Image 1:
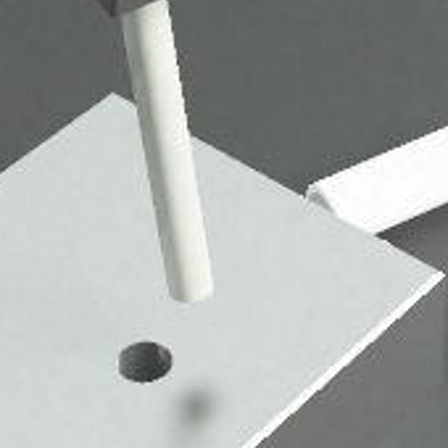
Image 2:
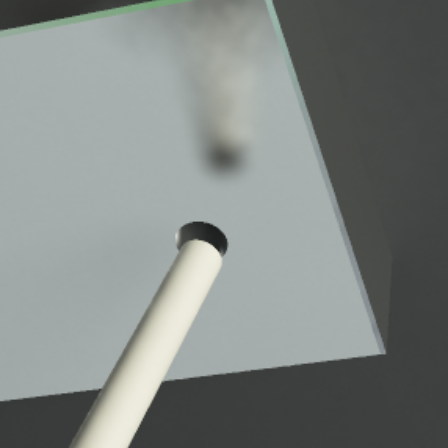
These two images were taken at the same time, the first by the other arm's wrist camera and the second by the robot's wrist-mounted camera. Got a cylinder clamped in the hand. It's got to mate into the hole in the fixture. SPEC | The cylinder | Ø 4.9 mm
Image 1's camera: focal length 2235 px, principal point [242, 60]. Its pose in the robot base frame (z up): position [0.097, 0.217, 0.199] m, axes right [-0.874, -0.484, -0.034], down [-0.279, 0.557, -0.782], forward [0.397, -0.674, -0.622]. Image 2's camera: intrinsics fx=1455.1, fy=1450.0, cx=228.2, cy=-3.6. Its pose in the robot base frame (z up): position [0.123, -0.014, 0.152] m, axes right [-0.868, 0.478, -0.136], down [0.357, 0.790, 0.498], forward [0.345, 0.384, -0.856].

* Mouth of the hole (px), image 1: [144, 362]
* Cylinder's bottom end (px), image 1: [190, 289]
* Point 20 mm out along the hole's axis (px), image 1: [133, 229]
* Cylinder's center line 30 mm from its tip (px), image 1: [150, 51]
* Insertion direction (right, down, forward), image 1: [0.03, 0.78, 0.62]
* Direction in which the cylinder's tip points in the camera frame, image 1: [0.13, 0.87, 0.48]
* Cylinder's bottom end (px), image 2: [201, 257]
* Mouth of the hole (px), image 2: [201, 242]
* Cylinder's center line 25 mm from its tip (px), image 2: [115, 417]
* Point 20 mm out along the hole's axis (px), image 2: [172, 362]
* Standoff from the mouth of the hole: 9 mm
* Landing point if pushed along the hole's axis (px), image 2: [213, 205]
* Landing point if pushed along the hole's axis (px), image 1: [194, 349]

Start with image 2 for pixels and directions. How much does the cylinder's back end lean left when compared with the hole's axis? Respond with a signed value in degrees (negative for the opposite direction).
10.6

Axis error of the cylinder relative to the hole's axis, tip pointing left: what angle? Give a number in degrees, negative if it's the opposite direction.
-10.6

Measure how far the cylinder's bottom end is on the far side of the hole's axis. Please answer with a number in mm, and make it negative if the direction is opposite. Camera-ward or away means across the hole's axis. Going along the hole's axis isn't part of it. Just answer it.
-6

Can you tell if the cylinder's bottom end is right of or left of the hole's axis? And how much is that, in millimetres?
0 mm
